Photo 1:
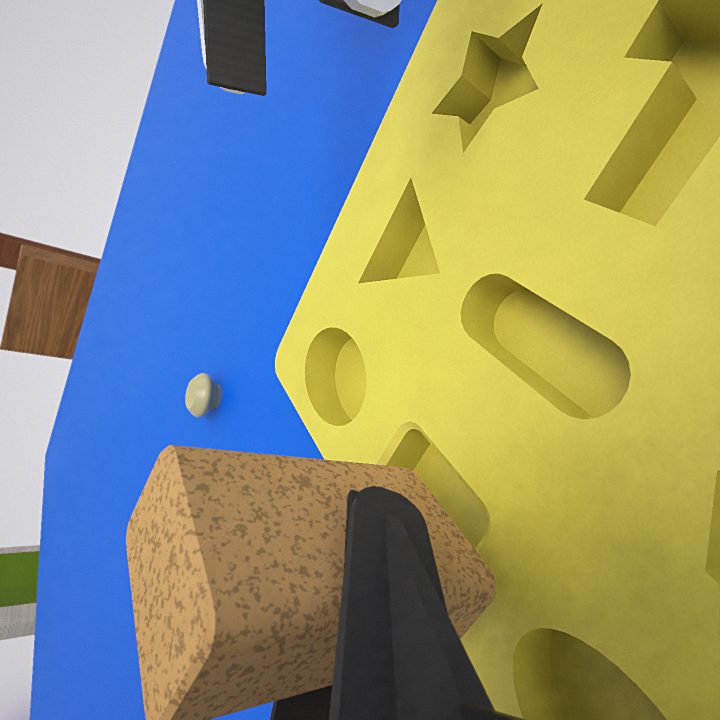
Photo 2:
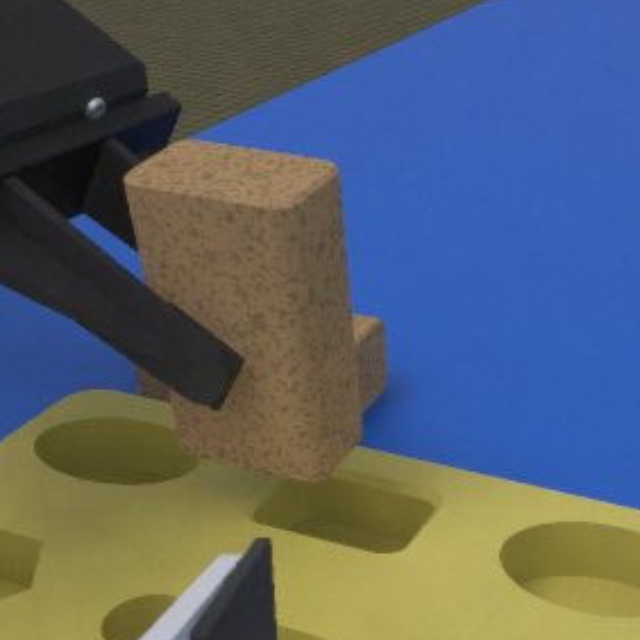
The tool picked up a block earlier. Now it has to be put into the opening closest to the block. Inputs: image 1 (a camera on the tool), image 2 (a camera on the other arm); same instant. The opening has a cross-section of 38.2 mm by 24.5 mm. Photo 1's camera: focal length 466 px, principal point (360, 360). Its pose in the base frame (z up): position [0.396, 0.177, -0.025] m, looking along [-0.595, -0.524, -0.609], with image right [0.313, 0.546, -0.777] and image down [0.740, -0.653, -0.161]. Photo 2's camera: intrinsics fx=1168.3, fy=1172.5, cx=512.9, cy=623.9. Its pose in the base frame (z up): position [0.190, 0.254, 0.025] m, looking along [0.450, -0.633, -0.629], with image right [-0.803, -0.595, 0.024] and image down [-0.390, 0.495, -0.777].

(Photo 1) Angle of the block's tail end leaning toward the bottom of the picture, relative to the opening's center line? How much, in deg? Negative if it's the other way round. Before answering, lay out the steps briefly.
Leading end at (424, 551)
50 mm back along its center line: (229, 565)
If it were straight, that would be at (223, 577)
The difference has a component of 12.4 px toward the top of the picture
At about 6.39 px/mm, that's 12.4 / 6.39 = 1.9 mm
Its tail end leans asin(1.9 / 50) = 2° that way, so its leading end points toward the bottom of the picture
Answer: -2

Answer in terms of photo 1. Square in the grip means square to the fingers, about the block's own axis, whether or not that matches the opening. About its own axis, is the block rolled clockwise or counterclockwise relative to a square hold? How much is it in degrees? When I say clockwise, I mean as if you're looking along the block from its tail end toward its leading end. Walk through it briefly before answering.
Across its leading end, its midline runs from (388, 496) to (471, 620)
Square in the fingers, that would run from (388, 496) to (471, 620)
So it's rolled about 0°
Answer: 0°

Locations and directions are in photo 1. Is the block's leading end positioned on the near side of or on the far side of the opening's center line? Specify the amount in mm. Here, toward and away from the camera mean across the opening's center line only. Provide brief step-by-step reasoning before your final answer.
Photo 1: leading end at (424, 551), opening at (422, 499)
Photo 2: leading end at (273, 443), opening at (343, 504)
Let g be the gap along the axis, d the offset away from photo 1's camera, and s the offset downward in photo 1
s ≈ 12.7 mm
In photo 1 it looks 0.2 mm out along the axis: 0.69 g + 0.72 d - 0.05 s = 0.2
In photo 2 it looks -14.7 mm across the axis (right is positive): 0.93 d - 0.36 s = -14.7
Solving: g = 12.6 mm, d = -10.9 mm
Answer: 10.9 mm to the near side

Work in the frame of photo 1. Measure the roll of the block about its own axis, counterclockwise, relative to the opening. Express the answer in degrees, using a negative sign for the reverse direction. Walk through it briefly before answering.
Across its leading end, its midline runs from (388, 496) to (471, 620)
Matched to the opening, that would run from (388, 495) to (470, 621)
So it's rolled about 1° counterclockwise
Answer: 1

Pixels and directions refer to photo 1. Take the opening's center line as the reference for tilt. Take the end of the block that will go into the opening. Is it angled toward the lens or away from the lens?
Away from the lens

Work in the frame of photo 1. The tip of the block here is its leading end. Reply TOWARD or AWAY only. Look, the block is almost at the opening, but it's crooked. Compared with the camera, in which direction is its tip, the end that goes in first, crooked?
AWAY

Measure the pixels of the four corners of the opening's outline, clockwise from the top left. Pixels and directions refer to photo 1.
(407, 421), (490, 522), (439, 588), (371, 481)

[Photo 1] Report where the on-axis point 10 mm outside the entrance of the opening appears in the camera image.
(396, 499)

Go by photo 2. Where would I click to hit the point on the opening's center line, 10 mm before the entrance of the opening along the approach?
(340, 467)

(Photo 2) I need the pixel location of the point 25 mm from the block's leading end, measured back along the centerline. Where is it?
(258, 343)

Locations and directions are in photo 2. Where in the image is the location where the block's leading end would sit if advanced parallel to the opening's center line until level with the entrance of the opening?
(278, 490)

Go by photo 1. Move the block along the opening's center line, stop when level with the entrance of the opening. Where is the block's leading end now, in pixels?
(459, 547)

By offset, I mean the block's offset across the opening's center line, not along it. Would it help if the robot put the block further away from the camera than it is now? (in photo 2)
No
